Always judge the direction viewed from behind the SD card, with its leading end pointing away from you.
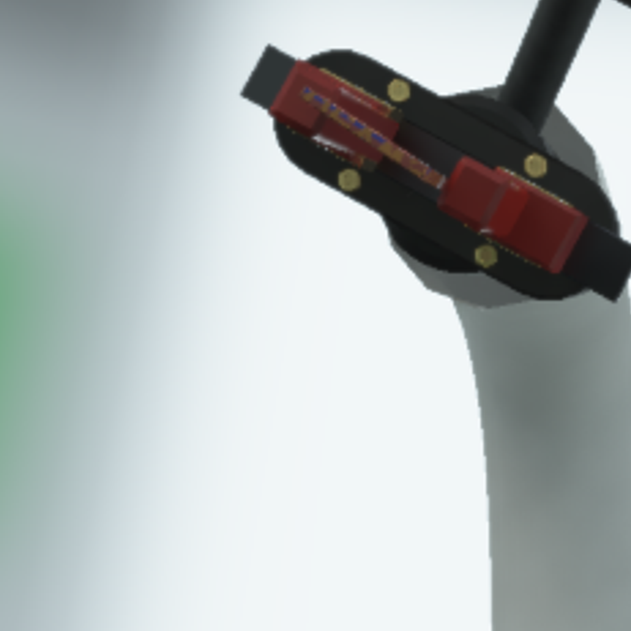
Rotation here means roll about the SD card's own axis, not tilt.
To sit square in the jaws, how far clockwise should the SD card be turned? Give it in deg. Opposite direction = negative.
4.9
